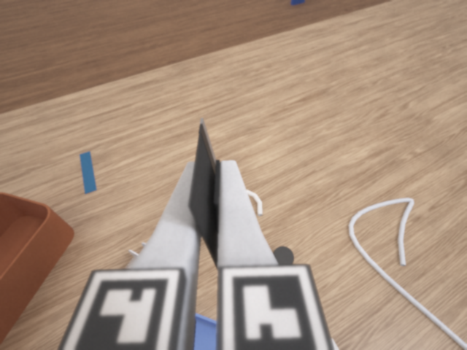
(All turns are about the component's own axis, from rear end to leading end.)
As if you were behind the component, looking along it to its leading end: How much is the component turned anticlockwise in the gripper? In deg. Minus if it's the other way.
11.7

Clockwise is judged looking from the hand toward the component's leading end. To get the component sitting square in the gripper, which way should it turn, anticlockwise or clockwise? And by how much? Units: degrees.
11.7° clockwise

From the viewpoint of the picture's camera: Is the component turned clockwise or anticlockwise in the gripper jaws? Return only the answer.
Anticlockwise
